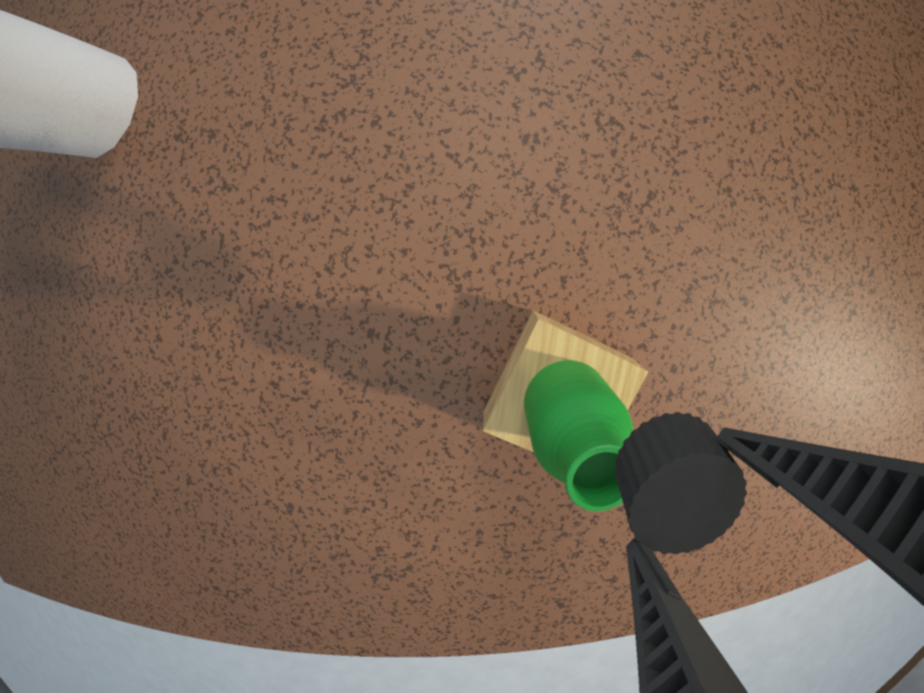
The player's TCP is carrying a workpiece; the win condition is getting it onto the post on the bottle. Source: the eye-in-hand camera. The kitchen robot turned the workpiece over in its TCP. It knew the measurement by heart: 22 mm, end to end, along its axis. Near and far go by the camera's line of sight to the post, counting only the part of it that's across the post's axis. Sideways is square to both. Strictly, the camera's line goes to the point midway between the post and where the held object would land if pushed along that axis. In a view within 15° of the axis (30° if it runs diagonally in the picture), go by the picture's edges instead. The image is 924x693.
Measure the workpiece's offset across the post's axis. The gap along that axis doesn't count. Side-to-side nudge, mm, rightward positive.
-20.4 mm
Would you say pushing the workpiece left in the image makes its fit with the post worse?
No
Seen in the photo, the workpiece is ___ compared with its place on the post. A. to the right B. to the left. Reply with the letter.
A
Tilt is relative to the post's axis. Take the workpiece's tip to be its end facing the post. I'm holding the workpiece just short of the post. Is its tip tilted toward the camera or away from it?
Toward the camera.
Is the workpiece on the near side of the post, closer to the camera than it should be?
Yes
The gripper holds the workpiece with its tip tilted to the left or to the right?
The tip is tilted to the right.
